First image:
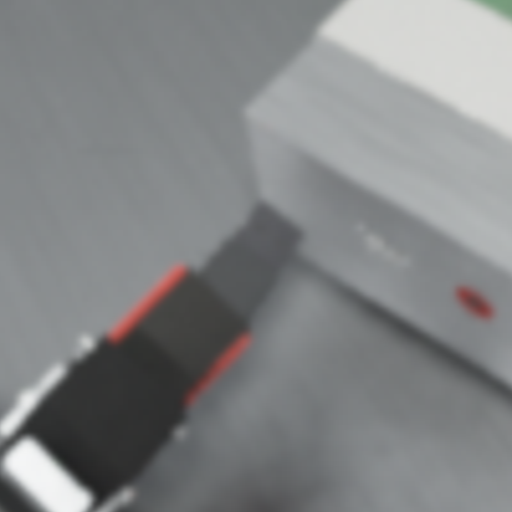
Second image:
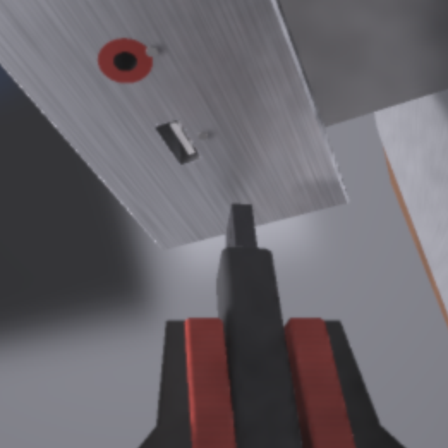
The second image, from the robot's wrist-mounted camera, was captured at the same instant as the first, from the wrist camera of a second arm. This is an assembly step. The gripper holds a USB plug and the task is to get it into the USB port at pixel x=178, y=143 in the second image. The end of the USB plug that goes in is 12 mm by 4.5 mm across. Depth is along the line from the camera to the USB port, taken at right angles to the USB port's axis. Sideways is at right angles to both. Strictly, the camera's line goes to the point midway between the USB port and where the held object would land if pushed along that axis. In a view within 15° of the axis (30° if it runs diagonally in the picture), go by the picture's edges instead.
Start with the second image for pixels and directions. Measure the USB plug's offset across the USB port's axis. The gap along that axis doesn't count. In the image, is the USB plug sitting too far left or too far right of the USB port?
Right

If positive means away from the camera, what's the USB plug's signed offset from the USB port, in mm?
+21 mm

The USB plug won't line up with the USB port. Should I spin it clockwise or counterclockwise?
Spin it 27° counterclockwise.

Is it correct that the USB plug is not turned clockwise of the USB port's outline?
No

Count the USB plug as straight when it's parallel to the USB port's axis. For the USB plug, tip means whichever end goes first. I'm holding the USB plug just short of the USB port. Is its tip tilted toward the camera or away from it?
Away from the camera.

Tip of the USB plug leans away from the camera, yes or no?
Yes

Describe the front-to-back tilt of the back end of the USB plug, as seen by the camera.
Leaning toward the camera
